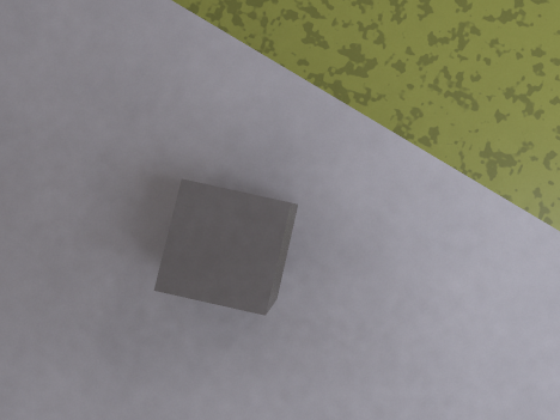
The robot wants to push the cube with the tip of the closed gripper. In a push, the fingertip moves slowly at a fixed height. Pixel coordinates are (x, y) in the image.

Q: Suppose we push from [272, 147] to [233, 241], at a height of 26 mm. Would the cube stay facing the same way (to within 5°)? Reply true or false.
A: true
